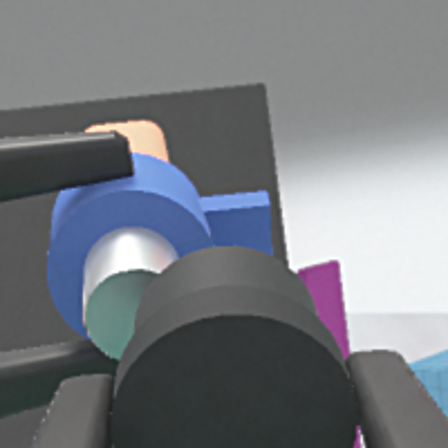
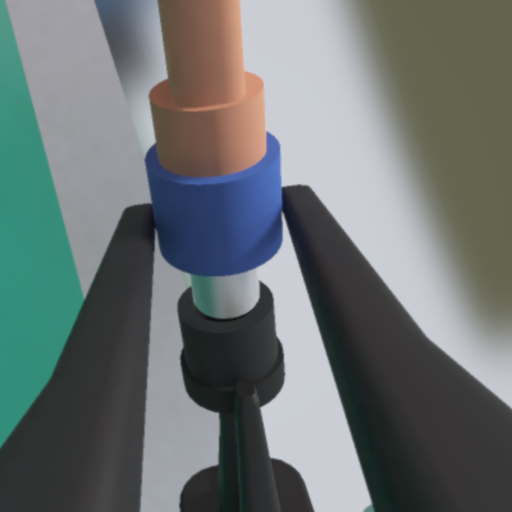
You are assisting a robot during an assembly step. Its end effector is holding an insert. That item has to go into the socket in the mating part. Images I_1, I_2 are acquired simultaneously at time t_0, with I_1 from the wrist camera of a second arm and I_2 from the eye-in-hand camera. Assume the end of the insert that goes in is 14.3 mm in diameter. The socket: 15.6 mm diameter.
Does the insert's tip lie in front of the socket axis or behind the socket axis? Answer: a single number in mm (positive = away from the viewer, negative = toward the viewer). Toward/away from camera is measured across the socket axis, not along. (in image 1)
1.8

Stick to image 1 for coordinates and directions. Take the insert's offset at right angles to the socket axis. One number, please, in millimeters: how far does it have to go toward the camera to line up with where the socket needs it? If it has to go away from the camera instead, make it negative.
+1.8 mm

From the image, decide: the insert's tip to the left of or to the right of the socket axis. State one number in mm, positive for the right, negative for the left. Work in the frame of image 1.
-11.7

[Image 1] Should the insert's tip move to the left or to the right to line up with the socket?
Right

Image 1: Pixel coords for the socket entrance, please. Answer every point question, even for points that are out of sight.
(226, 334)

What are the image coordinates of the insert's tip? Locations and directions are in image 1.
(136, 316)

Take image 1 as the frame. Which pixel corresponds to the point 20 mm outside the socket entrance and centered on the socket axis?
(221, 276)

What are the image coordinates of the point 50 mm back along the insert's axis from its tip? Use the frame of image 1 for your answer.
(126, 199)

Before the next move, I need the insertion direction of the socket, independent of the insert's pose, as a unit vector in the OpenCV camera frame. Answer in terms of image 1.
[0.02, 0.52, -0.85]

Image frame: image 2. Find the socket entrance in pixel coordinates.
(224, 301)

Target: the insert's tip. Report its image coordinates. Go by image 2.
(226, 297)

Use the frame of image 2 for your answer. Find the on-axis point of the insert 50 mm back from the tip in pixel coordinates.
(203, 69)

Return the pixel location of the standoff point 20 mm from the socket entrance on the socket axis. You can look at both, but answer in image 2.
(215, 229)

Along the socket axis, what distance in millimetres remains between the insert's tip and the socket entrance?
9.7 mm

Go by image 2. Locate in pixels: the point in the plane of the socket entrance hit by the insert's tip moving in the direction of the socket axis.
(230, 332)

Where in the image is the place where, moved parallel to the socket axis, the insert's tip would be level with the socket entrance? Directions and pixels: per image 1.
(133, 347)

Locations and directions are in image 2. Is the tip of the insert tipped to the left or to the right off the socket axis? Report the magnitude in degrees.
Left, 1.1°

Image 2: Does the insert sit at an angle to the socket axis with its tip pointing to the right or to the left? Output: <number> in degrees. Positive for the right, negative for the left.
-1.1

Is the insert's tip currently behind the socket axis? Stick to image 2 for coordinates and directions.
No

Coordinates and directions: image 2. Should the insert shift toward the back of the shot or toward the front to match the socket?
Toward the back
